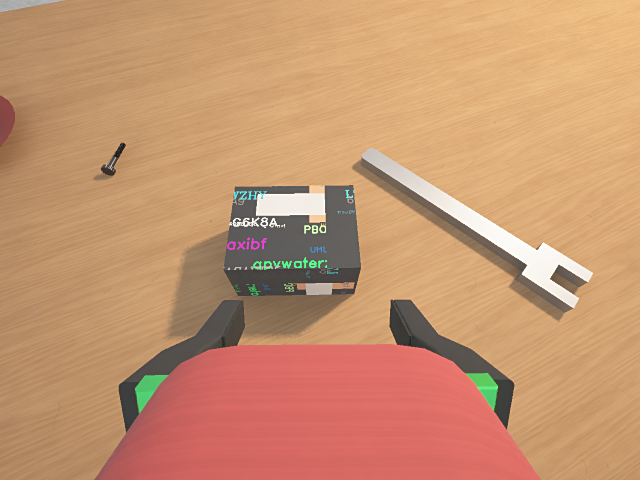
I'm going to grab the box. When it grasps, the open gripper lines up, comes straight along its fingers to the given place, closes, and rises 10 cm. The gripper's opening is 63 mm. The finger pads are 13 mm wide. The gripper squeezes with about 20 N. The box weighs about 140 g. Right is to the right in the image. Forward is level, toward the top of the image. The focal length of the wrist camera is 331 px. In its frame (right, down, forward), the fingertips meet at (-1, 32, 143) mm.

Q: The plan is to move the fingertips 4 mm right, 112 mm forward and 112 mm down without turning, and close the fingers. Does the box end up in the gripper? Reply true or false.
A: false

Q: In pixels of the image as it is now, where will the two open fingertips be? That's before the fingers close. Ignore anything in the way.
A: (286, 231) and (357, 231)

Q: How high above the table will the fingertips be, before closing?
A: 46 mm

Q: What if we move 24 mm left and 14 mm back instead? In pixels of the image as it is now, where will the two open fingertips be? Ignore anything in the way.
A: (182, 346) and (335, 345)

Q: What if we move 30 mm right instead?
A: (313, 313) and (458, 313)
